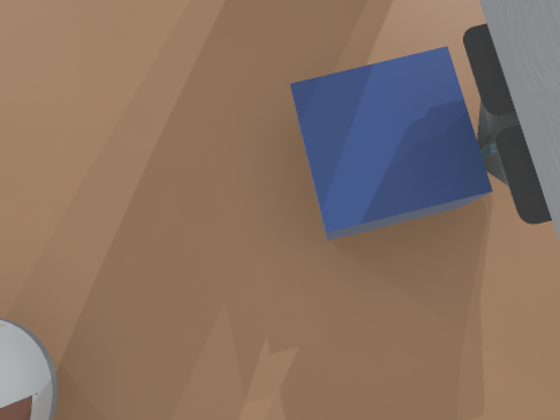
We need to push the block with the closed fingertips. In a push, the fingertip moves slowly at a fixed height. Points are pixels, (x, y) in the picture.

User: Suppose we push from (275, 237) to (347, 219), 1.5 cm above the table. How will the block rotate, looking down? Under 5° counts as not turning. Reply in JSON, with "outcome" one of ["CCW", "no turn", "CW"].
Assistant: {"outcome": "CCW"}
